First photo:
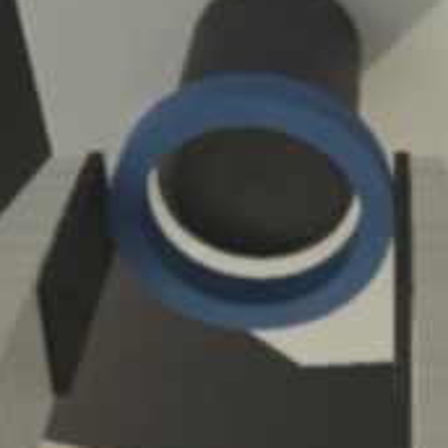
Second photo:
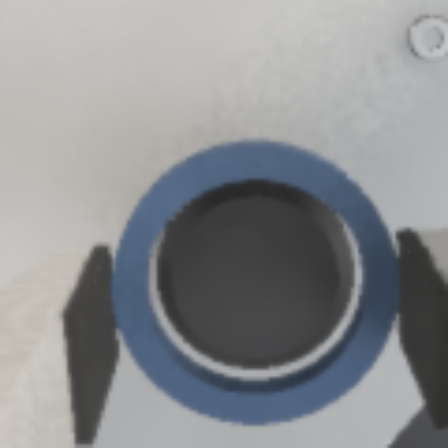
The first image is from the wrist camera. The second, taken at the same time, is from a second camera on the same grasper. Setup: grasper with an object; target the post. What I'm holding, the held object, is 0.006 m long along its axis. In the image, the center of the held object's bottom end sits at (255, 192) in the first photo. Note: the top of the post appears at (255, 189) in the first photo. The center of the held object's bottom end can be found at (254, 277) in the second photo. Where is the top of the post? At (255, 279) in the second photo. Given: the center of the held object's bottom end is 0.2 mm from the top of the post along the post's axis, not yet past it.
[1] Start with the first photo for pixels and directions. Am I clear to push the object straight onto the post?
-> Yes. It's lined up and straight, so guide it straight on.
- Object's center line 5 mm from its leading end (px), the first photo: (251, 217)
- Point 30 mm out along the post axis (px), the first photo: (227, 365)
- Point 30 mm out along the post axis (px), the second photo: (259, 359)
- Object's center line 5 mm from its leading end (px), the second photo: (255, 288)
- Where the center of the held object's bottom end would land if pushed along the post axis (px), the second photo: (254, 277)
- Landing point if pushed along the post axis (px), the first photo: (255, 191)

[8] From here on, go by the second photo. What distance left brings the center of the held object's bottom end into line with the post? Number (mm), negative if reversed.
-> -0.1
